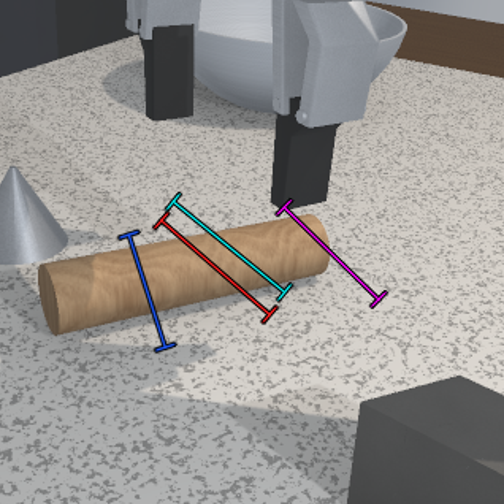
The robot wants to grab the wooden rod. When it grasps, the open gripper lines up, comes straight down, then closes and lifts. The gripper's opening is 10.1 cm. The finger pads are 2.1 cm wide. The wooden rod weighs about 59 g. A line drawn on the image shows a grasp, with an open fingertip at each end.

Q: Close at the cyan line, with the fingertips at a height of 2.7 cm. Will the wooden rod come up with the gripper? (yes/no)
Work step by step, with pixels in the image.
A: Open fingertips: [173, 201] and [284, 292]
Way in: clear.
The fingers overlap it by 0.4 cm from their tips.
They meet a corner or a slope.
That's too steep for friction to hold.
Answer: no
